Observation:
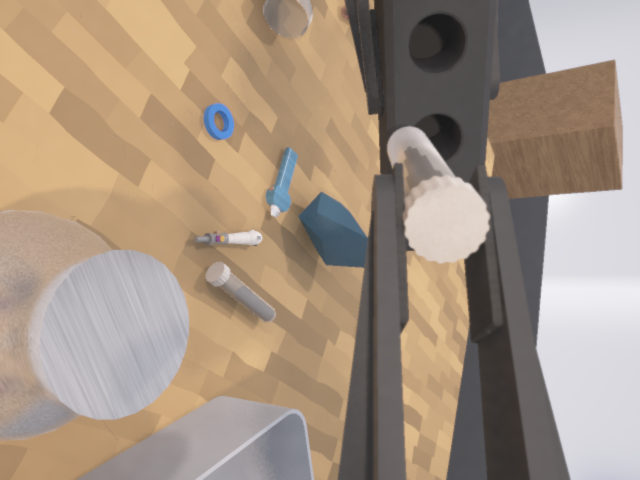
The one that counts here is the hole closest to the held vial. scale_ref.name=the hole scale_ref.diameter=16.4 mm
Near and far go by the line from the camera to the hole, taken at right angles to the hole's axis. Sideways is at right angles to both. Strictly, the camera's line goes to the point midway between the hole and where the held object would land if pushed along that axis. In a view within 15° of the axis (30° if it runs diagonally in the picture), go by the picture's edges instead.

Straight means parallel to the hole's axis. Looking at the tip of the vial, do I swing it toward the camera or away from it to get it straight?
Toward

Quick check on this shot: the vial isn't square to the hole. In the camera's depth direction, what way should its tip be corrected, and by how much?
Toward the camera, 5°

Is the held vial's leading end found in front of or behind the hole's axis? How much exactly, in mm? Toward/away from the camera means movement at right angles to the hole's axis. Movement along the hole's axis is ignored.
5 mm in front

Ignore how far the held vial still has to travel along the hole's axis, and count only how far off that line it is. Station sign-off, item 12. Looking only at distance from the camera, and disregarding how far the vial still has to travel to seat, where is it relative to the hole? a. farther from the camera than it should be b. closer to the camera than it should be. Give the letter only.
b

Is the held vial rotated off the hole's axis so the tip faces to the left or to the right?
Left
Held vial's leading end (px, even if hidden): (407, 146)
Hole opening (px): (435, 140)
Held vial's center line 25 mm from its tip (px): (418, 168)
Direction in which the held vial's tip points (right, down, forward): [0.04, -0.40, 0.91]
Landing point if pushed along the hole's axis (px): (404, 137)
